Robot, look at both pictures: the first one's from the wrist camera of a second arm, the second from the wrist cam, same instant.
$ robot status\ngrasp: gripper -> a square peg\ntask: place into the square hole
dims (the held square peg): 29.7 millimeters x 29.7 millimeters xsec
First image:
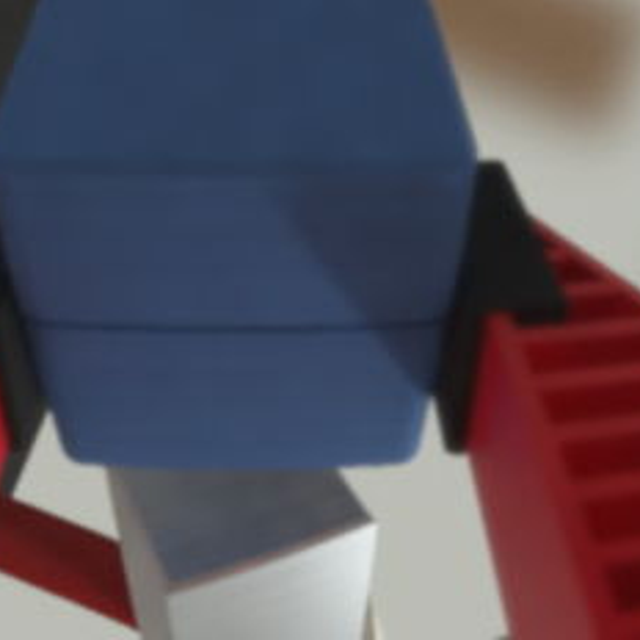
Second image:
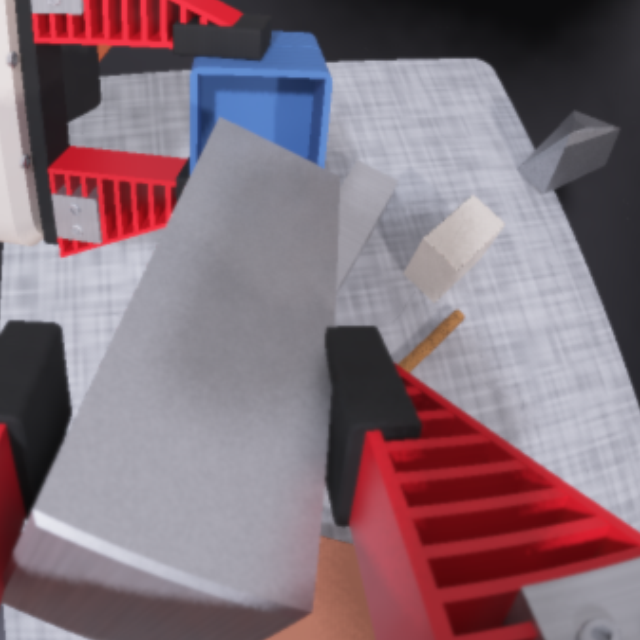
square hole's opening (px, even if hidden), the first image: [240, 332]
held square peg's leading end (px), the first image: [230, 479]
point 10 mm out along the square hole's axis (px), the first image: [242, 382]
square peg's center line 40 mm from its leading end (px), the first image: [238, 616]
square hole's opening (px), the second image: [259, 134]
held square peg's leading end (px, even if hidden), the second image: [252, 196]
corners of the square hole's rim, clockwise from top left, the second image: [197, 74], [325, 78], [315, 190], [196, 187]
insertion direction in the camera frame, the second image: [0.02, -0.48, 0.88]
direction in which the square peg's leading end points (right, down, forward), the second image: [0.16, -0.47, 0.87]
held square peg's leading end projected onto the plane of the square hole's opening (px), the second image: [250, 141]
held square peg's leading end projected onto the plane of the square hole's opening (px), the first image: [223, 347]

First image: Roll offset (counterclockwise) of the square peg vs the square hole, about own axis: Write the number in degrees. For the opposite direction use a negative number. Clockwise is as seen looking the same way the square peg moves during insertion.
-23

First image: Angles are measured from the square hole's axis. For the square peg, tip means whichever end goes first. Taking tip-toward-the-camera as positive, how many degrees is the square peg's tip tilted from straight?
-8 degrees

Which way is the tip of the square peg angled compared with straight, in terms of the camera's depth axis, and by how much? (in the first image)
Away from the camera, 8°

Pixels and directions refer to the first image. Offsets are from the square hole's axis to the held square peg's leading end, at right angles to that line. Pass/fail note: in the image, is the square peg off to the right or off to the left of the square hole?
Off to the left

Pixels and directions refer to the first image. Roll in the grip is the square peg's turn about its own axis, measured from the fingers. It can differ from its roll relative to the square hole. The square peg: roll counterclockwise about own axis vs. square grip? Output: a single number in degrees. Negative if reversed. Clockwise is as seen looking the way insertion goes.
-23

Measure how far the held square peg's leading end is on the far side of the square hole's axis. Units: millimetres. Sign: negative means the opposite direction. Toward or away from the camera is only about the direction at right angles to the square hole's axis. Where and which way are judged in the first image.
-2

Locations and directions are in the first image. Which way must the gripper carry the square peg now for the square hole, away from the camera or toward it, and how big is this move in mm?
Away from the camera, 2 mm.
